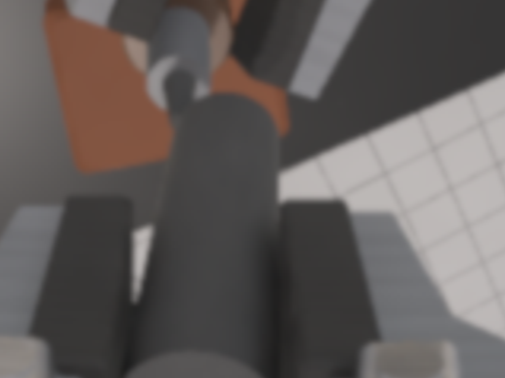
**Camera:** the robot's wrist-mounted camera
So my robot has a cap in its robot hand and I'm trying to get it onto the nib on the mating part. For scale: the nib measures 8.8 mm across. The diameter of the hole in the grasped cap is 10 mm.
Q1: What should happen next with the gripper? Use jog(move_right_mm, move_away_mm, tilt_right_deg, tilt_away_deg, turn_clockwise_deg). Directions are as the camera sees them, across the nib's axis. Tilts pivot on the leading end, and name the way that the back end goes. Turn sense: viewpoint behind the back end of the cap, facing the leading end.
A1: jog(-5.1, -1.7, 5, 7, 0)
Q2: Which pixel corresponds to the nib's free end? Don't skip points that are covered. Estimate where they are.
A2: (180, 121)
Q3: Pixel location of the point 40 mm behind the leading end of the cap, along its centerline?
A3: (203, 348)
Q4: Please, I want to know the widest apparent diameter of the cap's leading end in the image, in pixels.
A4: 107 px
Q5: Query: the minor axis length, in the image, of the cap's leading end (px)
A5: 96 px
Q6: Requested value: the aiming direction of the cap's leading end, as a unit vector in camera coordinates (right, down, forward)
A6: [0.05, -0.31, 0.95]
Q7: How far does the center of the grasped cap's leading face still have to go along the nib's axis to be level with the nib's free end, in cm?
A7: 0.20 cm
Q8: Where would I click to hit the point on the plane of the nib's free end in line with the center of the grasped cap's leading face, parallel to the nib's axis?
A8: (225, 130)
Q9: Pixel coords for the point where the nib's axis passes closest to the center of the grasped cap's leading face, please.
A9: (180, 130)
